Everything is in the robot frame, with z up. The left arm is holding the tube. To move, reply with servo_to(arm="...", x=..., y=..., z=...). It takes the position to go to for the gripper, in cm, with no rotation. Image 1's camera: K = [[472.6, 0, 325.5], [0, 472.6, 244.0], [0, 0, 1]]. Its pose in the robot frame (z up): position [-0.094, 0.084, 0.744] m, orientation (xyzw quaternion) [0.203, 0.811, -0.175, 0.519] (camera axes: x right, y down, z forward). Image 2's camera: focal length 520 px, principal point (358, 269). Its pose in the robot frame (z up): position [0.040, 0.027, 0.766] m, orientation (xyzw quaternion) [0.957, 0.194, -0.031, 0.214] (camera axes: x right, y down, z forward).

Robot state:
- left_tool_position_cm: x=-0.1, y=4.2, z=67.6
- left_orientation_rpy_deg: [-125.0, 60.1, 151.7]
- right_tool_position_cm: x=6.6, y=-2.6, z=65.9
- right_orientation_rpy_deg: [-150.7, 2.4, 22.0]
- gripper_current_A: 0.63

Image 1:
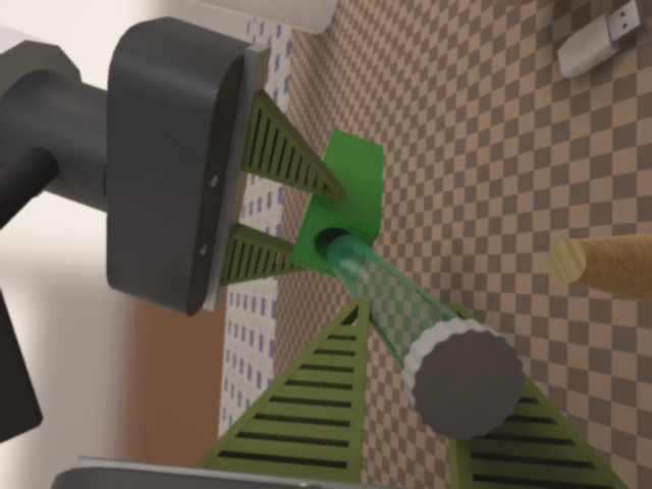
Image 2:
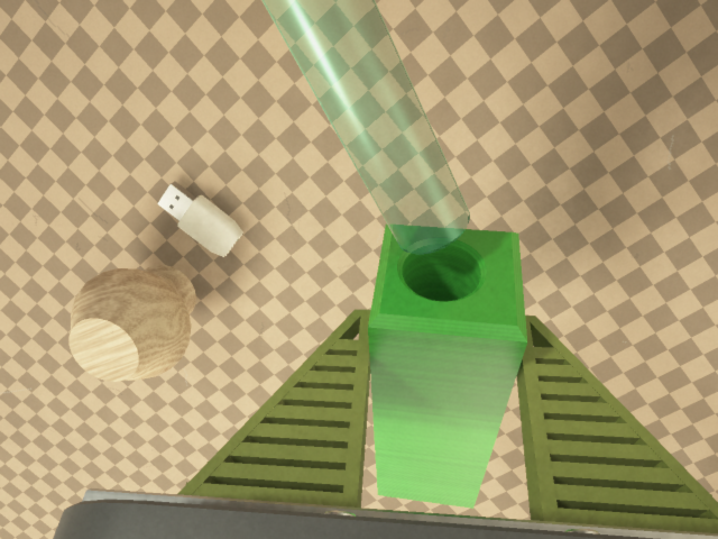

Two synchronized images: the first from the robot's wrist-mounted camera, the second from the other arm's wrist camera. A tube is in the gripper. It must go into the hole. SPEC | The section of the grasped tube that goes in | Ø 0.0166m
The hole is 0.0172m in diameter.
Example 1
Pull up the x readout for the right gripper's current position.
6.6
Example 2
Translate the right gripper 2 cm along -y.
servo_to(arm="right", x=6.6, y=-4.6, z=65.9)
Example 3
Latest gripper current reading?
0.63 A
